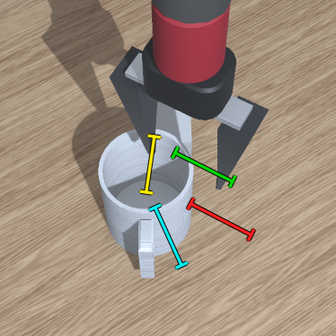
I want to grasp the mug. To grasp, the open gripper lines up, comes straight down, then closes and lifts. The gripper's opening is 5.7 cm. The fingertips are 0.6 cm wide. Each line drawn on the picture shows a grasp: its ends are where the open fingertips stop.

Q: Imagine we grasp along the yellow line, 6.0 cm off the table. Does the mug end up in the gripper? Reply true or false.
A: true
